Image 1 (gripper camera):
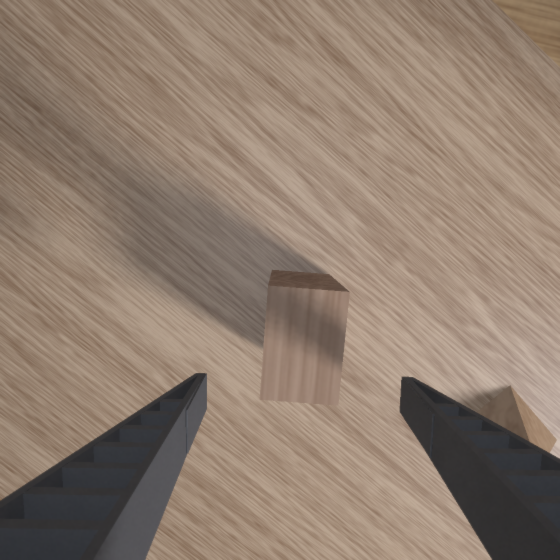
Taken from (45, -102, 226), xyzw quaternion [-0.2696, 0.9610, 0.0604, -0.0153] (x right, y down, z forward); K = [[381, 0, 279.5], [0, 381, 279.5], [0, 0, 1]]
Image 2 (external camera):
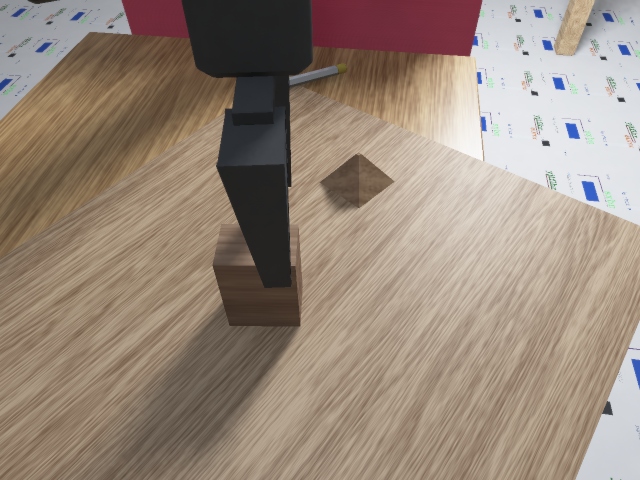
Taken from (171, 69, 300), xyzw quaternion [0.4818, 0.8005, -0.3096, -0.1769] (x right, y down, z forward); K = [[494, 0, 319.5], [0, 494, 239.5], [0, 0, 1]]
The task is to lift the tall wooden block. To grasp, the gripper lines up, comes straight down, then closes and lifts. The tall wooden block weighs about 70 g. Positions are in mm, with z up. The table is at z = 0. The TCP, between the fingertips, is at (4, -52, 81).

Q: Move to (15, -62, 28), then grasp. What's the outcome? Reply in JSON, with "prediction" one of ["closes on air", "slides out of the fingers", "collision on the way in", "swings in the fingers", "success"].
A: {"prediction": "success"}

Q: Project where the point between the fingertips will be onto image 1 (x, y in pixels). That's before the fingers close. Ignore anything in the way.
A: (291, 325)

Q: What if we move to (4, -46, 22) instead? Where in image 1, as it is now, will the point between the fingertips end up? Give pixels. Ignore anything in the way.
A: (291, 358)

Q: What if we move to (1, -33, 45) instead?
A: (284, 397)

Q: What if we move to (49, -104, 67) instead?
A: (275, 223)

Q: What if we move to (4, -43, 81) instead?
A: (291, 412)

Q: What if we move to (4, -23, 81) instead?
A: (265, 451)

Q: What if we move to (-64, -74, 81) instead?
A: (475, 431)

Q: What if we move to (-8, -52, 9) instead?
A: (313, 351)

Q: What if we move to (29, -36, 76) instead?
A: (231, 389)
